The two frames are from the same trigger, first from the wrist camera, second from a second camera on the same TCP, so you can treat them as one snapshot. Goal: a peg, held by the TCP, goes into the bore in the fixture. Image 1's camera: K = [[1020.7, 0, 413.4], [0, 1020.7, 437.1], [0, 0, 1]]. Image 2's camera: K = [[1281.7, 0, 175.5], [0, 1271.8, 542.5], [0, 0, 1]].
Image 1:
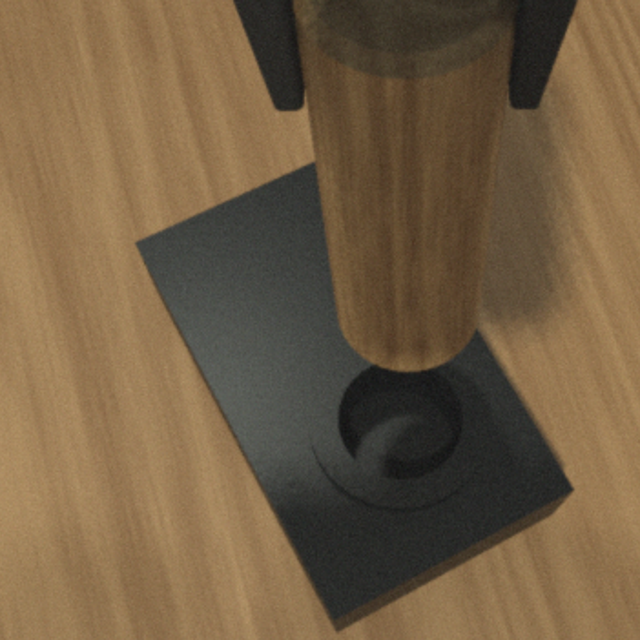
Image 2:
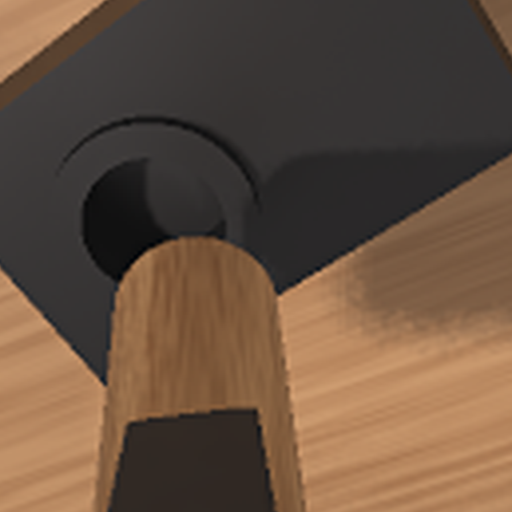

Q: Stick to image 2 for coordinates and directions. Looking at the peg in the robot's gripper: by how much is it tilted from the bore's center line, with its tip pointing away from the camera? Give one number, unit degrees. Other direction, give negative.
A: 5

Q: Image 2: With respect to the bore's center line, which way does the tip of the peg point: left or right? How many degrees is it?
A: left, 4 degrees

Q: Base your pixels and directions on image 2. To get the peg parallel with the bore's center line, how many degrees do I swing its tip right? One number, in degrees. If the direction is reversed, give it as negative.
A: 4

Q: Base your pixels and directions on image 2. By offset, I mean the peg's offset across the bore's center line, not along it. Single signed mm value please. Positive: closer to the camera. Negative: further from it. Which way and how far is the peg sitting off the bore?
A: 3.0

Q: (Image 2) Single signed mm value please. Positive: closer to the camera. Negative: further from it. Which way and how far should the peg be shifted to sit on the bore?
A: -3.0
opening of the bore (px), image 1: (400, 418)
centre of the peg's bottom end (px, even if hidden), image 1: (408, 311)
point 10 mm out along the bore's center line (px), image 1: (402, 402)
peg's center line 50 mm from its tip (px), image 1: (406, 114)
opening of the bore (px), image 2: (152, 228)
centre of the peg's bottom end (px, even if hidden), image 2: (196, 309)
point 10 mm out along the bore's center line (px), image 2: (146, 255)
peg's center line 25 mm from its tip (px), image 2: (197, 390)
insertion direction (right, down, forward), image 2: [0.09, -0.63, 0.77]
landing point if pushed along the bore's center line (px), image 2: (210, 223)
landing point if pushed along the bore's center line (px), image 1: (401, 372)

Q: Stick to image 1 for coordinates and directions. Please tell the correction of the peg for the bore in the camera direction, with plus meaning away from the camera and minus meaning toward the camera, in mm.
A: -9.5 mm
